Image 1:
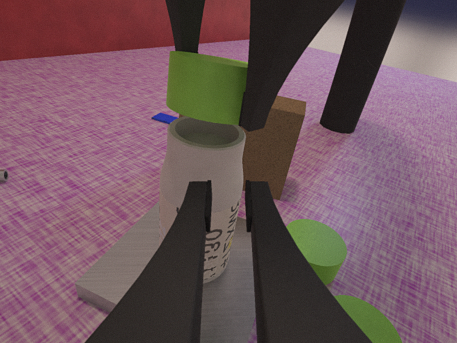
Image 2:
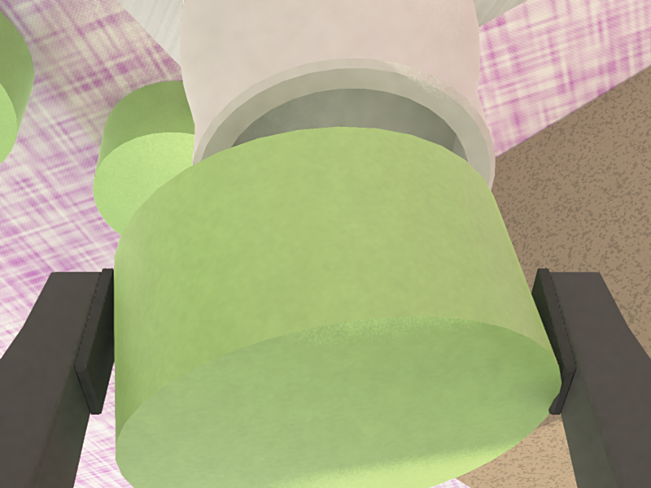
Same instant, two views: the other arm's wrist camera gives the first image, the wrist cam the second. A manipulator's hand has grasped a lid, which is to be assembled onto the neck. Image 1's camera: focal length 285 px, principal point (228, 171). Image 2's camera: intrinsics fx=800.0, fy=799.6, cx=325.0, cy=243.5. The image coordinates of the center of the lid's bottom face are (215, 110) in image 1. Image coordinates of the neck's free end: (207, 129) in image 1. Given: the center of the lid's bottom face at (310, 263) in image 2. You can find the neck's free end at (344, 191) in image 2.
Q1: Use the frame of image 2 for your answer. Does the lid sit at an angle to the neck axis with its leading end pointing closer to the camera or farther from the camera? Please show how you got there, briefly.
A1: If it were straight, the lid would be seen about 48° from end-on
It's seen about 55° from end-on
Its back end leans 55 - 48 = 7° farther from the camera, so its leading end points closer to the camera
Answer: Closer
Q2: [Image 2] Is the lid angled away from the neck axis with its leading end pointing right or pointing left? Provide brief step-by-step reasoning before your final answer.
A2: Leading end at (310, 263)
20 mm back along its center line: (337, 403)
If it were straight, that would be at (318, 395)
The difference has a component of 17.3 px right
At about 8.78 px/mm, that's 17.3 / 8.78 = 2.0 mm
Its back end leans asin(2.0 / 20) = 6° that way, so its leading end points left
Answer: Left
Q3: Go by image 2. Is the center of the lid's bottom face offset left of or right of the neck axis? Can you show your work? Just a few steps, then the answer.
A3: Leading end at (310, 263), neck at (344, 191)
Gap along the axis ≈ 13.5 mm
Pushed straight on, it lands at (306, 192)
Its miss has a component of 38.2 px left
Scale that way ≈ 7.07 px/mm
Offset = 38.2 / 7.07 = 5.4 mm
Answer: Left
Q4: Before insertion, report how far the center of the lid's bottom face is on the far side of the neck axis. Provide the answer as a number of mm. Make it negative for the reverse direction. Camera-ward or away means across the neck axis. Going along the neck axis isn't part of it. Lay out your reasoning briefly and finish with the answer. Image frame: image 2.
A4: Image 2: leading end at (310, 263), neck at (344, 191)
Image 1: leading end at (215, 110), neck at (207, 129)
Let g be the gap along the axis, d the offset away from image 2's camera, and s the offset to the right in image 2
s ≈ -5.4 mm
In image 2 it looks 8.8 mm out along the axis: 0.69 g + 0.73 d + 0.03 s = 8.8
In image 1 it looks 3.0 mm across the axis (right is positive): 0.79 d - 0.61 s = 3.0
Solving: g = 13.4 mm, d = -0.4 mm
Answer: -0.4
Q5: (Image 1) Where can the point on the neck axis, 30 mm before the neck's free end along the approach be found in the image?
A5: (213, 74)
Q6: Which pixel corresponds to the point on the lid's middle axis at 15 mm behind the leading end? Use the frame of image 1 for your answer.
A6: (219, 79)
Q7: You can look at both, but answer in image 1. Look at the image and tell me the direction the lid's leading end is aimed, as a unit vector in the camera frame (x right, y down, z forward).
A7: [-0.16, 0.90, 0.41]
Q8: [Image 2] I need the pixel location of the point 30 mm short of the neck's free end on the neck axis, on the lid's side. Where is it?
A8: (363, 367)
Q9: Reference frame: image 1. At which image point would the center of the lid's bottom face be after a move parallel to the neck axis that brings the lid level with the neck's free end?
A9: (212, 134)
